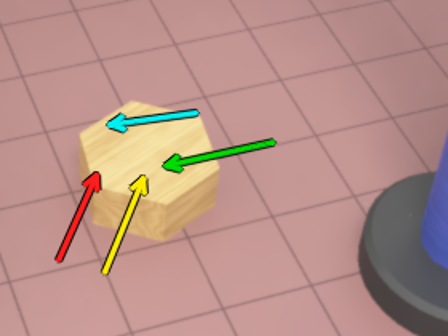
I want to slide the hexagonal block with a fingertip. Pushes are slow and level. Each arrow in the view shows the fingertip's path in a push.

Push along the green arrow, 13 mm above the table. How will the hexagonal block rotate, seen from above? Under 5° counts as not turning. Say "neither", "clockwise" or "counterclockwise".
neither
